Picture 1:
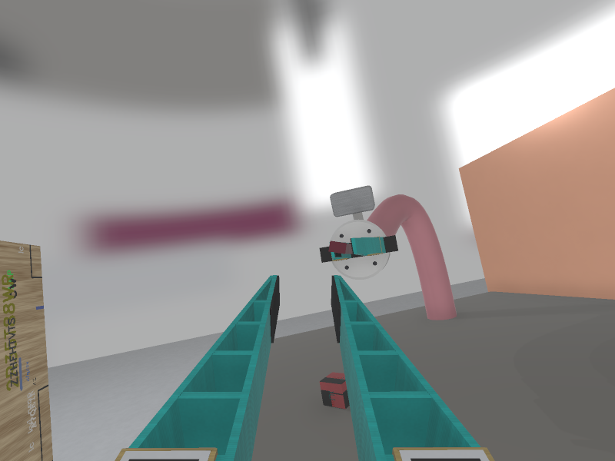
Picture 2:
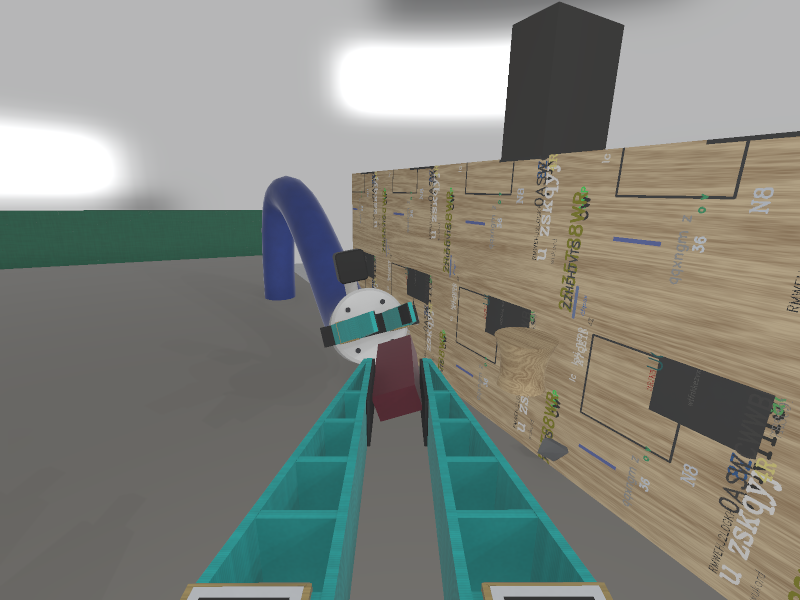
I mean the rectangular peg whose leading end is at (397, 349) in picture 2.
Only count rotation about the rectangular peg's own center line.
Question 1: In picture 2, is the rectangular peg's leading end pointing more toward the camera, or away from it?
Away
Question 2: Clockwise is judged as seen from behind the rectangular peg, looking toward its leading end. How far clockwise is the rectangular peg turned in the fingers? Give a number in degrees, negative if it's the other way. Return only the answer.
-18.0
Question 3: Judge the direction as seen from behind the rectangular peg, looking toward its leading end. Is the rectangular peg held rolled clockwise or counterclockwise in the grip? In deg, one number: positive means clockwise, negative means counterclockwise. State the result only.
-18.0
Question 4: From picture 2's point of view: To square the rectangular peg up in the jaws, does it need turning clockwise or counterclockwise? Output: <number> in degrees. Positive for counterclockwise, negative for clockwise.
-18.0
